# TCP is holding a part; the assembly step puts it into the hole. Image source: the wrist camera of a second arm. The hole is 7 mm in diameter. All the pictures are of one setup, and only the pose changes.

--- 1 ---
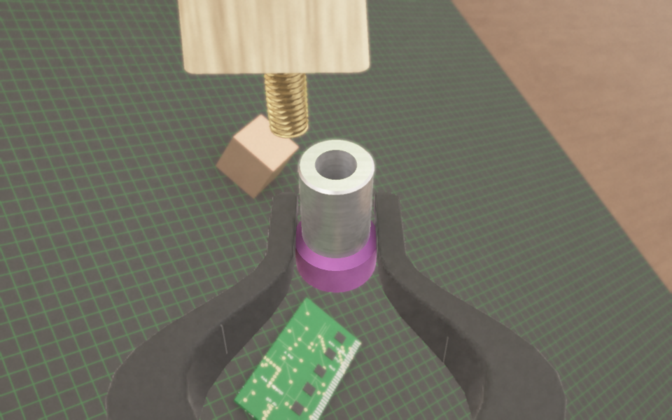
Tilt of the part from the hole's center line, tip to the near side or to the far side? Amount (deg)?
6 deg to the near side
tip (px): [289, 127]

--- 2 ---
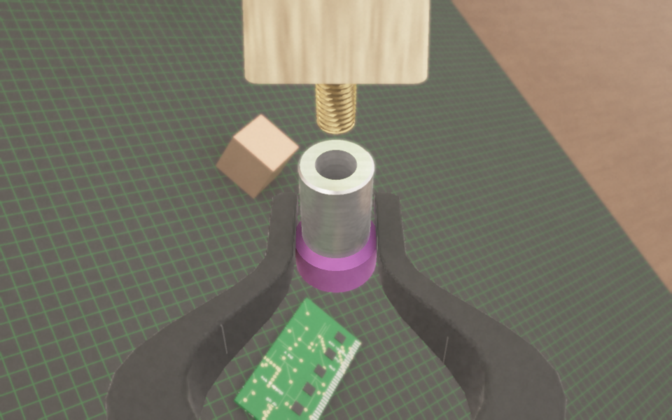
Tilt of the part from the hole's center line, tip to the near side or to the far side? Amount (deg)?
0 deg
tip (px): [335, 122]

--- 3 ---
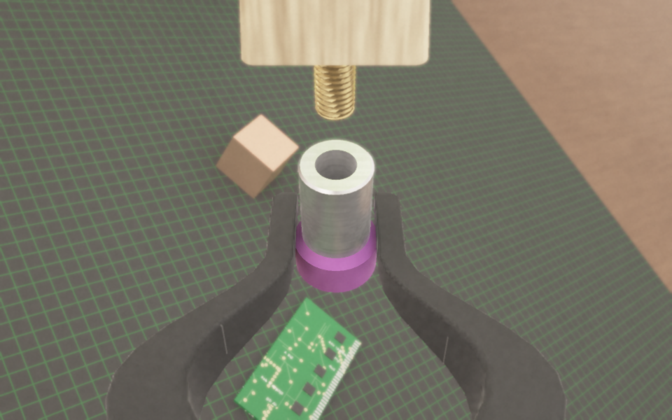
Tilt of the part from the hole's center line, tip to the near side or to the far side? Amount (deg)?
0 deg
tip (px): [334, 108]
